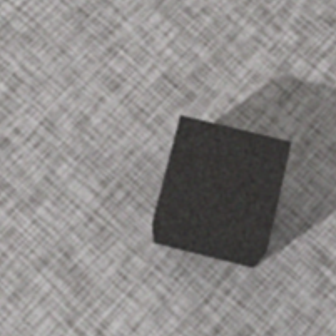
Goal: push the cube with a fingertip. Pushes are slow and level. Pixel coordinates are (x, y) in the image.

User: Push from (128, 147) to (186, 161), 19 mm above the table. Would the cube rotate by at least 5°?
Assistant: Yes
